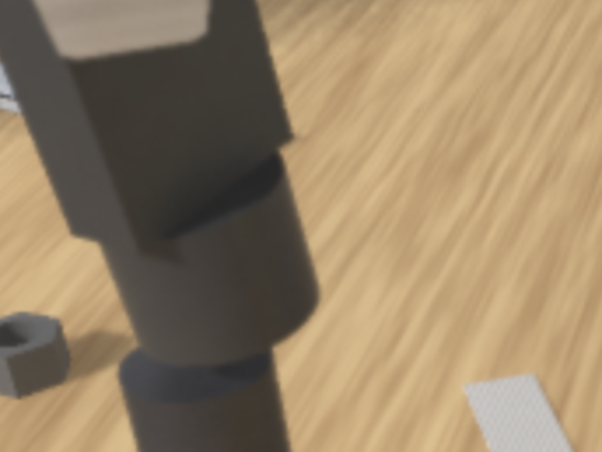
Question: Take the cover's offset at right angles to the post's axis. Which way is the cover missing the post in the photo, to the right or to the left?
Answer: It's missing it to the right.
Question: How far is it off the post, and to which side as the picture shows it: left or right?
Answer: 5.9 mm to the right
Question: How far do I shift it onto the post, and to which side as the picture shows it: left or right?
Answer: 5.9 mm to the left
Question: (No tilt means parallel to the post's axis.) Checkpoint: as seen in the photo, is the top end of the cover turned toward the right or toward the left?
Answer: left
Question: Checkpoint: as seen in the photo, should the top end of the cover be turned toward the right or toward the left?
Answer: right
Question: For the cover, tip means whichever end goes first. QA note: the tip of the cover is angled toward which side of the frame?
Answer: Right
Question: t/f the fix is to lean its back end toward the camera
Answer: false
